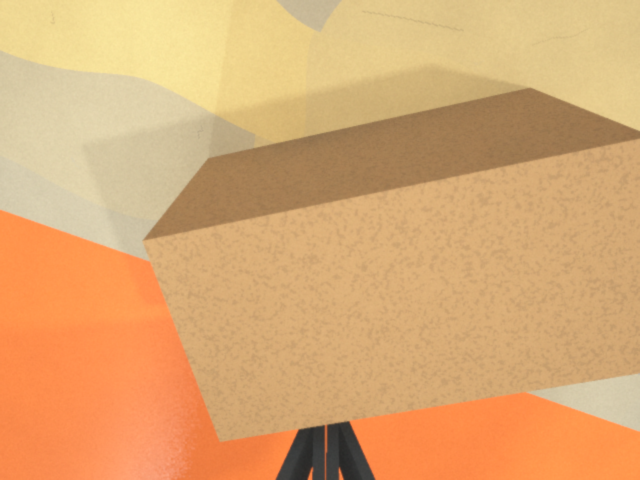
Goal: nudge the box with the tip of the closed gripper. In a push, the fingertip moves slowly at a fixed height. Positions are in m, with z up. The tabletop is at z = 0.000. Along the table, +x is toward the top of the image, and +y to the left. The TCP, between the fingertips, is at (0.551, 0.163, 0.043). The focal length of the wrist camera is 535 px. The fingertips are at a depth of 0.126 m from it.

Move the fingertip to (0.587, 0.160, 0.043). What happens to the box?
It slides, and turns clockwise by about 25° (seen from above).
